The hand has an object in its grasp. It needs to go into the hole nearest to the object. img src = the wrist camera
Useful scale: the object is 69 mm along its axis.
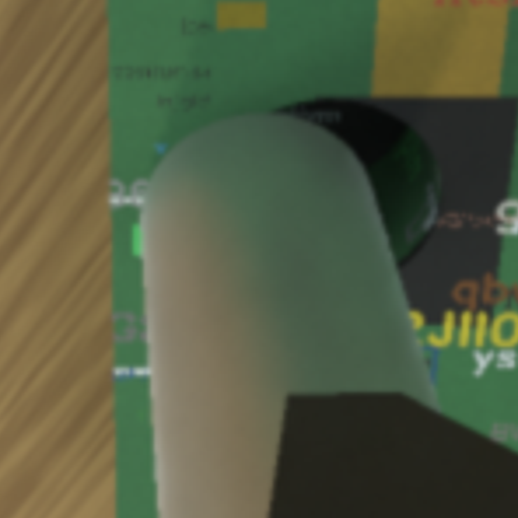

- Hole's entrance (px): (323,200)
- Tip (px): (256,218)
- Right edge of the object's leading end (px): (373,202)
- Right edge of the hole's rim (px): (442,187)
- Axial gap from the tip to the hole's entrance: 1.3 mm
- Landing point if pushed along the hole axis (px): (256,210)
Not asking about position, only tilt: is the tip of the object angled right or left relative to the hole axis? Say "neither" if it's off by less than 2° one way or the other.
Left
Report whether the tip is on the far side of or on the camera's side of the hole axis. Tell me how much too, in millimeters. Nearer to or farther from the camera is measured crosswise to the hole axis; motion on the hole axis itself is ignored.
0.4 mm to the far side
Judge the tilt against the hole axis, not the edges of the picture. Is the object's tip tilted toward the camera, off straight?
No.
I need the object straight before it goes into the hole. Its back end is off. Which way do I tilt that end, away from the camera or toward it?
Away from the camera.
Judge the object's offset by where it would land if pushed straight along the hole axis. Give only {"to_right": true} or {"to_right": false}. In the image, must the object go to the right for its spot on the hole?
{"to_right": true}
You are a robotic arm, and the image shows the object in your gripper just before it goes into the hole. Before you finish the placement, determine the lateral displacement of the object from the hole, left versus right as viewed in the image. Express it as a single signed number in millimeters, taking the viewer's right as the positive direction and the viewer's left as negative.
-6.4 mm
